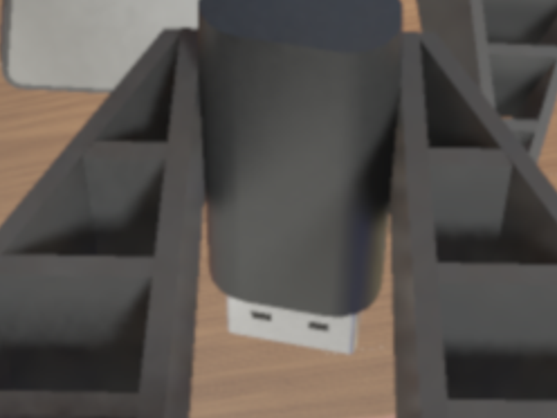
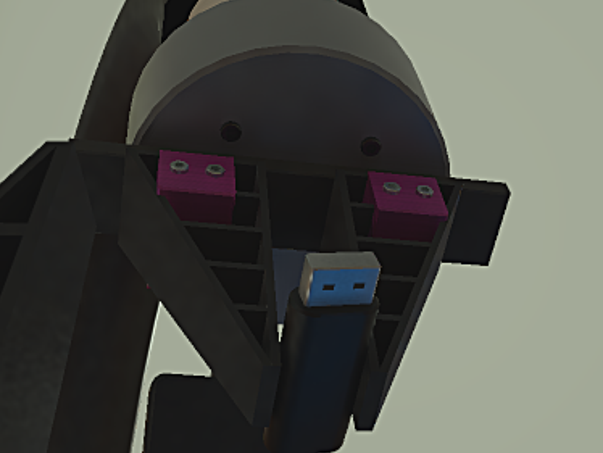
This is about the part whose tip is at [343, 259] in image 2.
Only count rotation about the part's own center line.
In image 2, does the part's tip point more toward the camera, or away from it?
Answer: toward

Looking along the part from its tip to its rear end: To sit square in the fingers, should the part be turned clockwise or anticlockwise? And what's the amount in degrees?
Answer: clockwise, 10.9°
